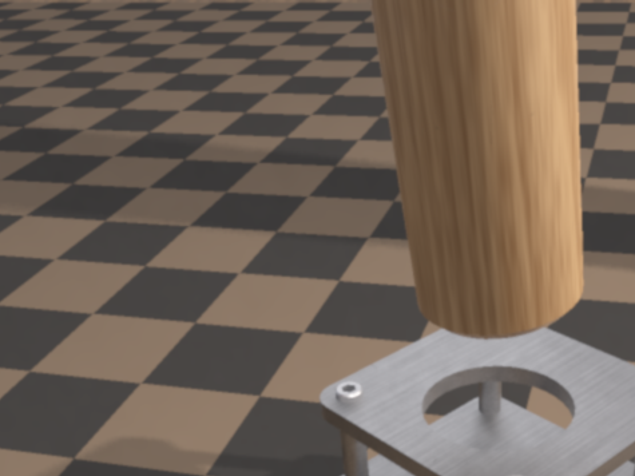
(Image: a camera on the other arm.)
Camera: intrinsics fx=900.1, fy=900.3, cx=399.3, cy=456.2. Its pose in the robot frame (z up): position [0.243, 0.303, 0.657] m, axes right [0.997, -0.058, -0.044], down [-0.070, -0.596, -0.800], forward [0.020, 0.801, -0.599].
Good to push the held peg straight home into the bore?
No. Tilt the held peg's rear end 5.9° to the right and 2.5° away from the viewer, pivoting on its lower end. Then push it straight in.
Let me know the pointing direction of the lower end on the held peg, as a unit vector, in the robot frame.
[0.11, 0.03, -0.99]
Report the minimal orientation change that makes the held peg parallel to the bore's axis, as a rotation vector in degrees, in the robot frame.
[-2, 6, 0]
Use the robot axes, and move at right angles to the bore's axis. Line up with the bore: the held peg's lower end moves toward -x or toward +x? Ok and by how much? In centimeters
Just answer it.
0.00 cm
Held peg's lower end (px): (500, 301)
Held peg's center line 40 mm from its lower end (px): (477, 56)
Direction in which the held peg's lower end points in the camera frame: [0.15, 0.77, 0.62]
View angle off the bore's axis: 56.4°
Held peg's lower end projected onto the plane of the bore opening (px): (497, 405)
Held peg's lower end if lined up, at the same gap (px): (500, 301)
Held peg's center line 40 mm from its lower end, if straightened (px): (506, 51)
